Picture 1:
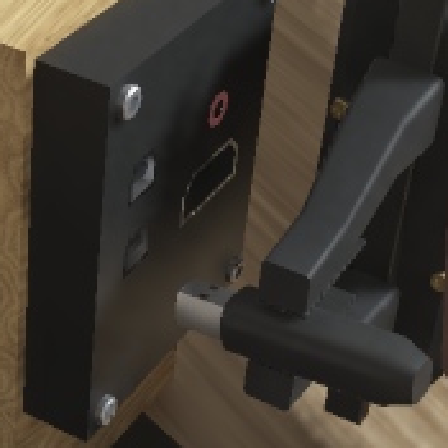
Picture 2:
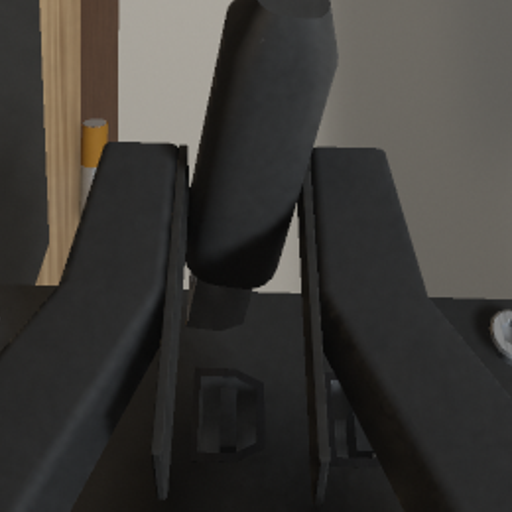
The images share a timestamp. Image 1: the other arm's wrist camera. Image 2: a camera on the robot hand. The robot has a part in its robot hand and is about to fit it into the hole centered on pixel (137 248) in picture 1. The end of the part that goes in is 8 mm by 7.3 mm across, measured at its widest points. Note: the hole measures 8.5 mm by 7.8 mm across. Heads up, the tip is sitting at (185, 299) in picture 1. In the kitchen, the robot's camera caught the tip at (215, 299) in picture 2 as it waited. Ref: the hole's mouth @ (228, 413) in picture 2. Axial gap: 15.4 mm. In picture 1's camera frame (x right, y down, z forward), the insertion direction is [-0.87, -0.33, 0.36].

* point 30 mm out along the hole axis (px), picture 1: (266, 301)
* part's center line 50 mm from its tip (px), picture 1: (412, 378)
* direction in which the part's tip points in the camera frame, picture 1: [-0.83, -0.24, 0.51]
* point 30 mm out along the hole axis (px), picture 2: (227, 295)
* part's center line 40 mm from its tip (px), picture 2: (270, 76)
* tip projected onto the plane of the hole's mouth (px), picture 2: (216, 356)
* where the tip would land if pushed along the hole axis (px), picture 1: (119, 271)

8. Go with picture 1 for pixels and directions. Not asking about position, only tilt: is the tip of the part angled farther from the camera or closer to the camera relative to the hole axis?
farther

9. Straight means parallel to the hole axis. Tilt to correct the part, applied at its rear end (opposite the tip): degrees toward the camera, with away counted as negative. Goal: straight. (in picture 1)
-9.9°

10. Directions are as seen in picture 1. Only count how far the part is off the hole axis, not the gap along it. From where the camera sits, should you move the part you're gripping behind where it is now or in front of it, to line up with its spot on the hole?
Behind

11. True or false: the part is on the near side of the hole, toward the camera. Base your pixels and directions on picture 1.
True

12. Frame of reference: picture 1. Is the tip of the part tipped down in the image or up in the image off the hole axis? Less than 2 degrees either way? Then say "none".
down

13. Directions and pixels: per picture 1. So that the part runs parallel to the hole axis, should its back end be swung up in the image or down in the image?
down

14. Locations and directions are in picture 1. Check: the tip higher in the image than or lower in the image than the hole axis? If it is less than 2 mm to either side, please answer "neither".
lower

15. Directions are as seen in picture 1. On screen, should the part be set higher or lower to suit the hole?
higher
